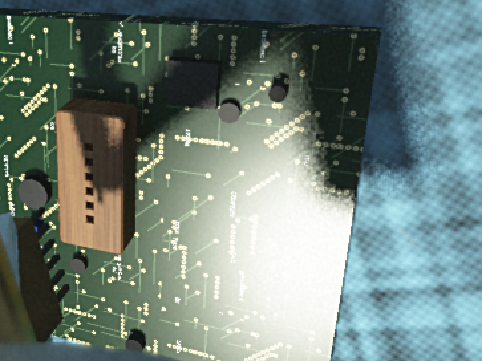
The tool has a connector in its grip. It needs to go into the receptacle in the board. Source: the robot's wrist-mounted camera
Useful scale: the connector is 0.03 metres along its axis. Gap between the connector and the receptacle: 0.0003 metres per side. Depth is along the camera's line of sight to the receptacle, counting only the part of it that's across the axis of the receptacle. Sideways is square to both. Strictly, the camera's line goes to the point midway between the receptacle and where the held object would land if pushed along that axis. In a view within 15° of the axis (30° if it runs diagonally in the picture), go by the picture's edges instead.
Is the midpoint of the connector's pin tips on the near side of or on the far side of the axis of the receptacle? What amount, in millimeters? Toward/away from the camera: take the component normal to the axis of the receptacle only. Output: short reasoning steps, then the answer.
Leading end at (55, 248), receptacle at (89, 184)
Gap along the axis ≈ 18.1 mm
Pushed straight in, it lands at (89, 208)
Its miss has a component of 18.0 px to the far side
Scale that way ≈ 3.72 px/mm
Offset = 18.0 / 3.72 = 4.8 mm
Answer: 4.8 mm to the far side

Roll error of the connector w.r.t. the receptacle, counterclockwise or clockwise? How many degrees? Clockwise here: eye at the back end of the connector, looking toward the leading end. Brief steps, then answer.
Across its leading end, its midline runs from (42, 207) to (68, 288)
Matched to the receptacle, that would run from (53, 207) to (56, 287)
So it's rolled about 16° counterclockwise
Answer: 16° counterclockwise
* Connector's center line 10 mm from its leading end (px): (32, 274)
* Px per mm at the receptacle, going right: 4.6
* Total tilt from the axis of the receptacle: 1°
